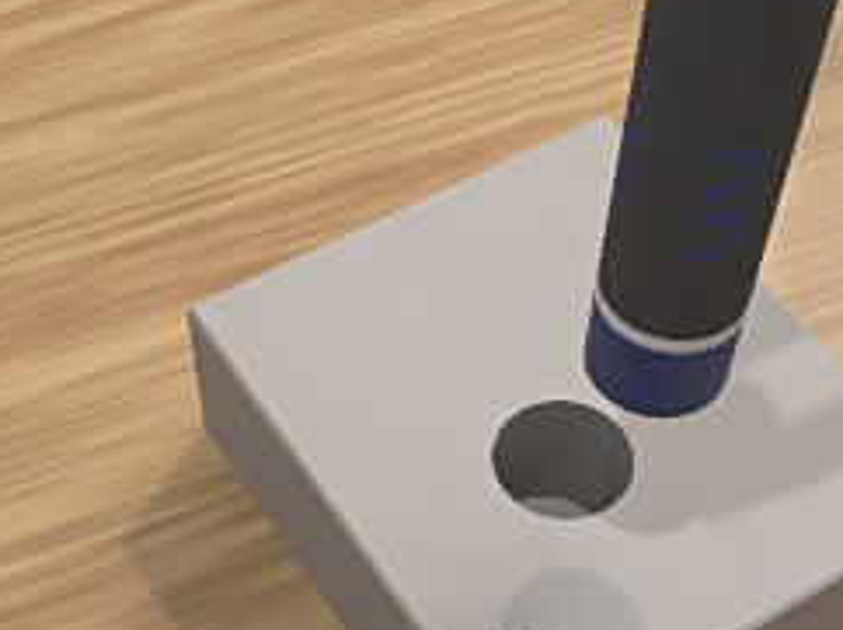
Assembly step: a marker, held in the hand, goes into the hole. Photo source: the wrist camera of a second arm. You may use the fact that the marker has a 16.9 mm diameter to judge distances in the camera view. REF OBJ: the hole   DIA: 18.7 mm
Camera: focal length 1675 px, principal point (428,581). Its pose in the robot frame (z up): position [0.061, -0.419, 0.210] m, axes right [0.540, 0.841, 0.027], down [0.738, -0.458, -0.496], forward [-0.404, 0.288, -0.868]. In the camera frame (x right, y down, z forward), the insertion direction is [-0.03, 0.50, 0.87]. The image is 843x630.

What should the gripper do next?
Tilt the marker's tail end 3 degrees to the near side, pivoting on its leading end. Move the marker 8.7 mm left and 2.1 mm to the far side. Then slide it straight in.
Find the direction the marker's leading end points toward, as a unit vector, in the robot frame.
[0.04, -0.04, -1.00]
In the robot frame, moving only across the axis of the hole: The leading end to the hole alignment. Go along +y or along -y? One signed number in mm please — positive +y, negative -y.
-4.6
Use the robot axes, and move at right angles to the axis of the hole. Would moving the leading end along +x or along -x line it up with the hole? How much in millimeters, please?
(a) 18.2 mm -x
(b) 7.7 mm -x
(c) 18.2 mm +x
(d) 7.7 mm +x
b
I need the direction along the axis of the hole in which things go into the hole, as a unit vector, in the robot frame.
[0.00, 0.00, -1.00]
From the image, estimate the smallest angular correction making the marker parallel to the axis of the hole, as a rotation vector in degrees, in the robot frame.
[2, 2, 0]
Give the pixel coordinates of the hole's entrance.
(563,458)
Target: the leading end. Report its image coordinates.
(654,366)
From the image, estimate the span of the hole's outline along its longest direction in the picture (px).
143 px
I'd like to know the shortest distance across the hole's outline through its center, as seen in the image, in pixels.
118 px
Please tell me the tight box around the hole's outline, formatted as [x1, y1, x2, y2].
[491, 400, 634, 519]
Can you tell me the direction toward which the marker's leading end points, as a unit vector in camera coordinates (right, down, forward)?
[-0.04, 0.54, 0.84]
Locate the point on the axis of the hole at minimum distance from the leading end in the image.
(584,338)
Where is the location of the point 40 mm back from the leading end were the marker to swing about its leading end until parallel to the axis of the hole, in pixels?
(714,112)
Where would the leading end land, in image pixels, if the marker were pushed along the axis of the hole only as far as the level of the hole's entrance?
(626,485)
